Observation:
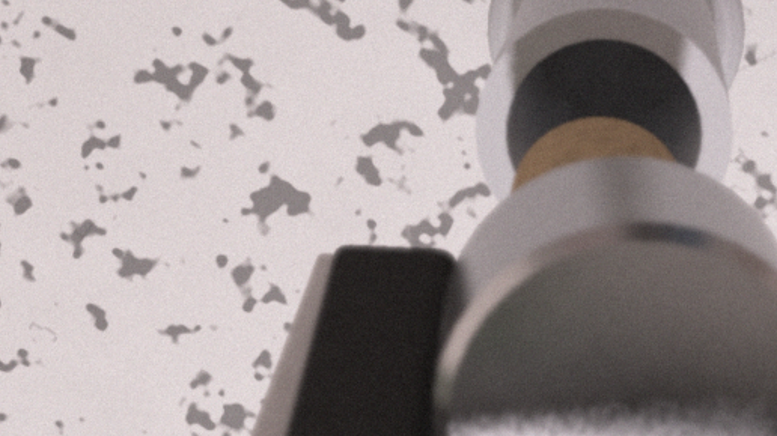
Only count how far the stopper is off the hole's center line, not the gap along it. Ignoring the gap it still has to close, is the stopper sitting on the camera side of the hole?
No
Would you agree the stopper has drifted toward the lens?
No
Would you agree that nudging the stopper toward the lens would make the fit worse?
No
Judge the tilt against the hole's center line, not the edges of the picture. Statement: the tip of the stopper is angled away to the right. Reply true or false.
false
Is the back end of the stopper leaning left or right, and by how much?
Right, 6°
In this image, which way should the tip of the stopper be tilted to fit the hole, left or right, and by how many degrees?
Right, 6 degrees
